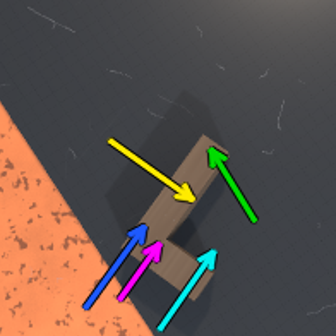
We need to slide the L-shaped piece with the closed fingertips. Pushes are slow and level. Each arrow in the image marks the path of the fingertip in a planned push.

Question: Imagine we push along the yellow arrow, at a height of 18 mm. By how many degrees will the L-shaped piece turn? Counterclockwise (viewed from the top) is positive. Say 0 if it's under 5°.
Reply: -27
